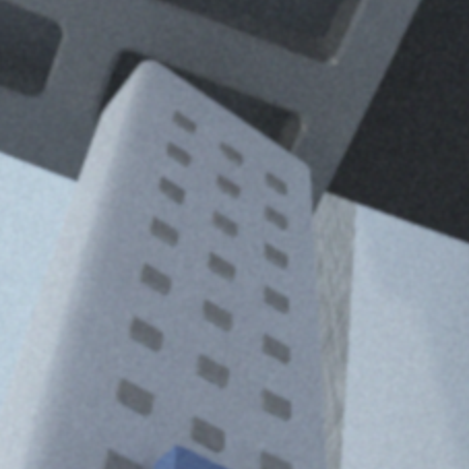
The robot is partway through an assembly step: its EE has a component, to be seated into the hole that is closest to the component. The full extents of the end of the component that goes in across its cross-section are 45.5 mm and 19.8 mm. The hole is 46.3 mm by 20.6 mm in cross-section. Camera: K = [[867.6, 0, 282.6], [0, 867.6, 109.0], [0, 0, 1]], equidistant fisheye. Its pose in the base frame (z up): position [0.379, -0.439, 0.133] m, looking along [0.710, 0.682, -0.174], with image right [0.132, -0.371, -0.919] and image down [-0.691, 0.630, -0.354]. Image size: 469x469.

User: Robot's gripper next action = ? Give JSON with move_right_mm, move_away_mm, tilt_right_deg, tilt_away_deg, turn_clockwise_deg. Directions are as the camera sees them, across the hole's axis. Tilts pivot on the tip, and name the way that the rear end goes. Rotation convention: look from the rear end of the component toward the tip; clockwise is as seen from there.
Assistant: {"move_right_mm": -2.6, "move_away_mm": 0.7, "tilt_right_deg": 0, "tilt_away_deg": -5, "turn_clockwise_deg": -15}

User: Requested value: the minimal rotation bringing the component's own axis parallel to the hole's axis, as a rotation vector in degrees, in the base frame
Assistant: [0, 1, 5]

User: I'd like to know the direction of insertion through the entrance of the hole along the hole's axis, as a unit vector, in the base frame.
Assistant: [0.92, 0.39, 0.00]

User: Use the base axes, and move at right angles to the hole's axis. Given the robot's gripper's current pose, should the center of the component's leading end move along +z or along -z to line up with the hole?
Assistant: +z

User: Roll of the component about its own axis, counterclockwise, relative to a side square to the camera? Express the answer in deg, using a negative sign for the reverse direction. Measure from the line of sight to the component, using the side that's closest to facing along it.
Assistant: -29

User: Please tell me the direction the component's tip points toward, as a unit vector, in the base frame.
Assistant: [0.95, 0.31, 0.02]
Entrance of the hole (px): [198, 121]
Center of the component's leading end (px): [206, 145]
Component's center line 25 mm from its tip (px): [198, 209]
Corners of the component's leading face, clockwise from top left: [147, 54], [315, 169], [261, 226], [97, 119]
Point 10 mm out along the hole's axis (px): [195, 139]
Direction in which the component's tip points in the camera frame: [-0.01, -0.47, 0.88]
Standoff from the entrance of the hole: 13.7 mm
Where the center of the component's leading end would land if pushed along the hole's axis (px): [210, 120]
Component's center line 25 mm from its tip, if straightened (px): [199, 199]
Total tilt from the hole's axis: 5 deg
